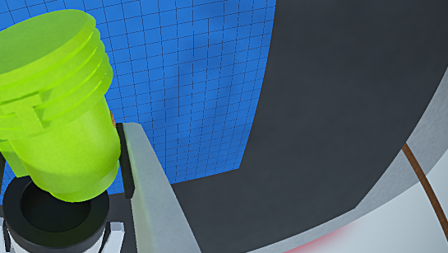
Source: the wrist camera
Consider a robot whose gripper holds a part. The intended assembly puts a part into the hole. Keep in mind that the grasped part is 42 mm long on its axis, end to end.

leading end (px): [82, 173]
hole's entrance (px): [55, 200]
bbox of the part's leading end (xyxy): [49, 148, 118, 201]
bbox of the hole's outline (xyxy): [20, 173, 90, 230]
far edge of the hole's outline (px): [57, 173]
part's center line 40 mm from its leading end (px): [23, 46]
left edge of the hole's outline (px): [21, 199]
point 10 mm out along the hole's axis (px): [55, 181]
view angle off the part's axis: 47°
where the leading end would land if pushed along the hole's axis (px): [80, 200]
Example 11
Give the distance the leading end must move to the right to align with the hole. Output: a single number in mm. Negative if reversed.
-8
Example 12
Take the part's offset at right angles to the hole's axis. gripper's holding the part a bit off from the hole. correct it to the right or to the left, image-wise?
to the left
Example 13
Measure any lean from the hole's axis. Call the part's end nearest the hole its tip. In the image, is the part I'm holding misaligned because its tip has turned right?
Yes
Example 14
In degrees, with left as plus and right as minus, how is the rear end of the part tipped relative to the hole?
+21°
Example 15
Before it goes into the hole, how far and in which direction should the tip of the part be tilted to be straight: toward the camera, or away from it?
7° away from the camera
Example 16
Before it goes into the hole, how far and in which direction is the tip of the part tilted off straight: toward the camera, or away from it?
7° toward the camera
